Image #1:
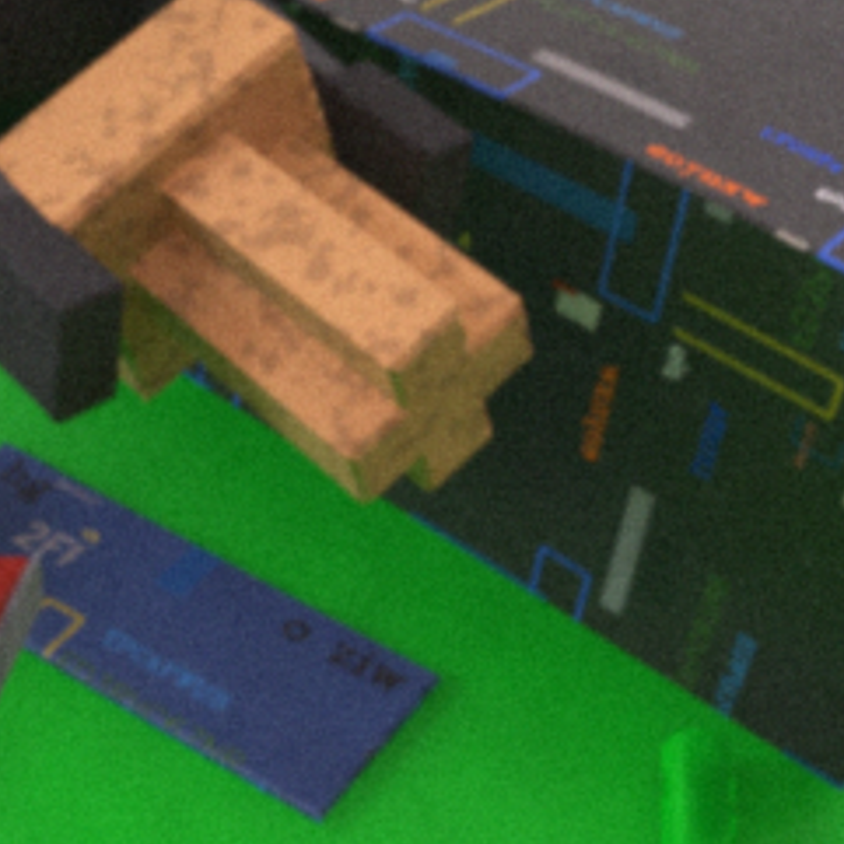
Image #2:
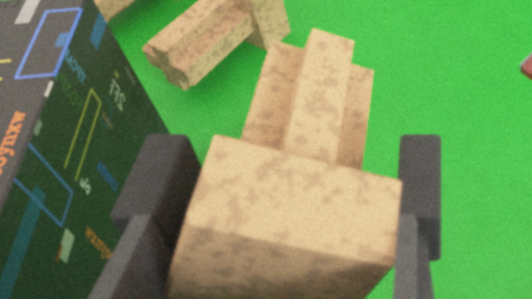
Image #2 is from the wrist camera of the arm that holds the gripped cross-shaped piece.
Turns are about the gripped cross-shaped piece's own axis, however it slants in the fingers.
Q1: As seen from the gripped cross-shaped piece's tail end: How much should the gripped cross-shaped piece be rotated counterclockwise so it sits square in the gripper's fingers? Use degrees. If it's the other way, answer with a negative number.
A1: 24
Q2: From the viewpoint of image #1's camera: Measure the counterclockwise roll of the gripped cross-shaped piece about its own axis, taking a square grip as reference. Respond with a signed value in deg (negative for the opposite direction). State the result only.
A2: 24
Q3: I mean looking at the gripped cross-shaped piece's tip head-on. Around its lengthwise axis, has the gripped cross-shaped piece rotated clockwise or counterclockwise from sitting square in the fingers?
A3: counterclockwise
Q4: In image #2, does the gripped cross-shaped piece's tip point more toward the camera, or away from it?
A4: away
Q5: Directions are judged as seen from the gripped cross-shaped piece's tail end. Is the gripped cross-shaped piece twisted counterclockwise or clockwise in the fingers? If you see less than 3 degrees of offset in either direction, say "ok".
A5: clockwise
